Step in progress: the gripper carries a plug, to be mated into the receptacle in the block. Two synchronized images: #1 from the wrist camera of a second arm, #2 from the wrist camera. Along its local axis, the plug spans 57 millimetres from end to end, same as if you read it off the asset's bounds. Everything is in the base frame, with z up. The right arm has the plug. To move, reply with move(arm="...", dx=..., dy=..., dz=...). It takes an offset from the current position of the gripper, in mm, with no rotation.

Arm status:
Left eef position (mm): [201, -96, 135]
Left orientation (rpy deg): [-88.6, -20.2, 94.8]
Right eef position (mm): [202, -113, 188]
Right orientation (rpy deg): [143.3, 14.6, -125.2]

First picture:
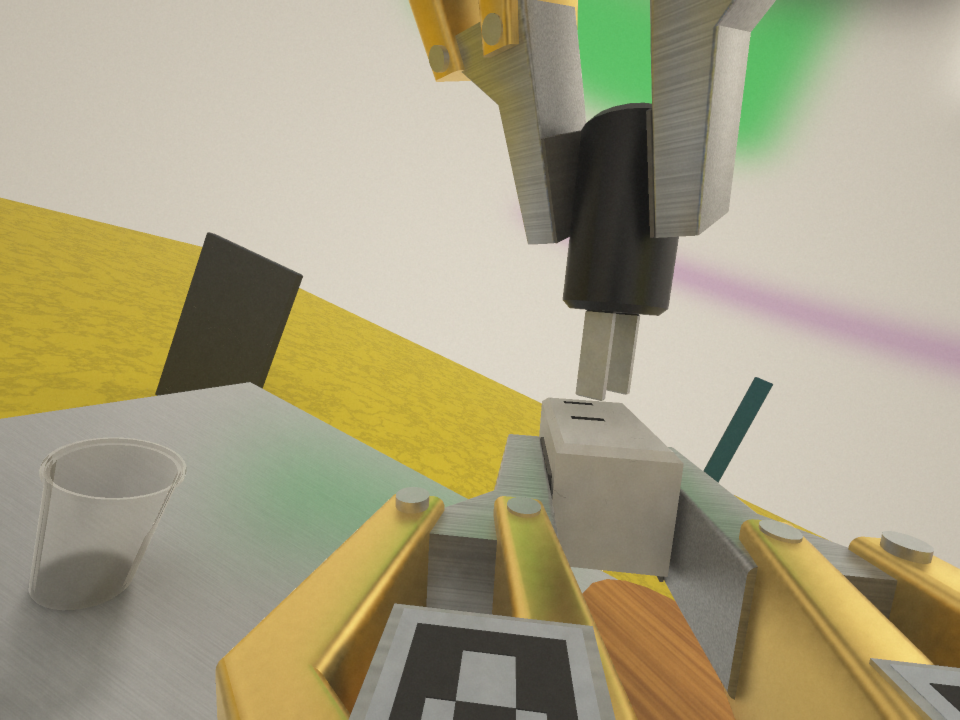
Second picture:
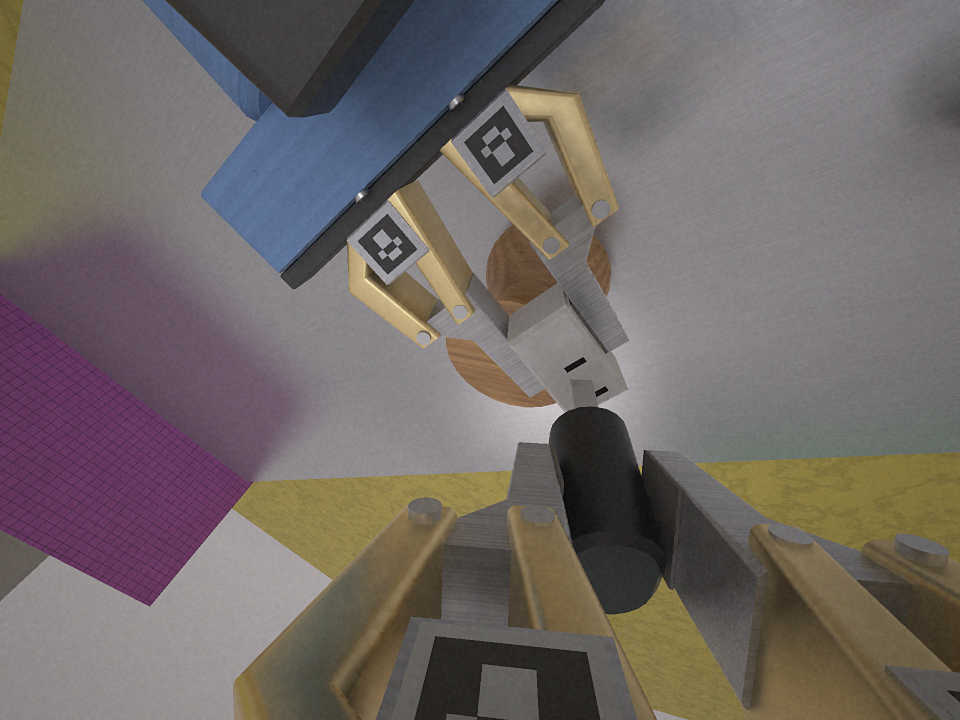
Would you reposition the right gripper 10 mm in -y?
move(arm="right", dx=0, dy=-10, dz=0)
